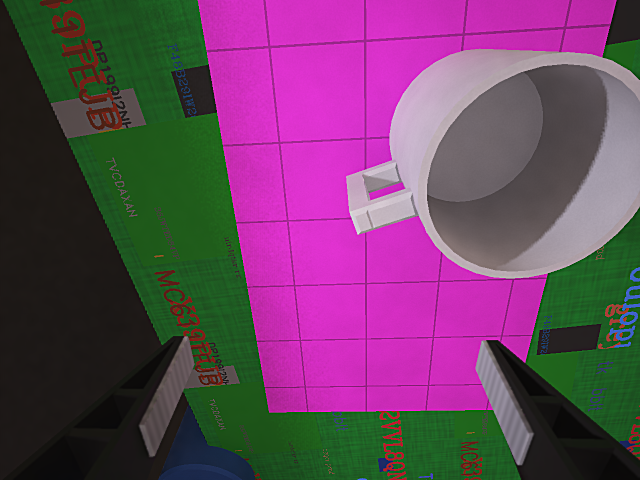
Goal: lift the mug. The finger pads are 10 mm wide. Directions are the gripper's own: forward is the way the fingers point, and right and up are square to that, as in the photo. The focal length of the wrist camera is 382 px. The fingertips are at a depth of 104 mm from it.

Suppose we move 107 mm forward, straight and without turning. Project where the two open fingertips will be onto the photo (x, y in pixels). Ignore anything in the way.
(259, 205) and (409, 205)

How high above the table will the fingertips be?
40 mm

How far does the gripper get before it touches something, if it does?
About 64 mm
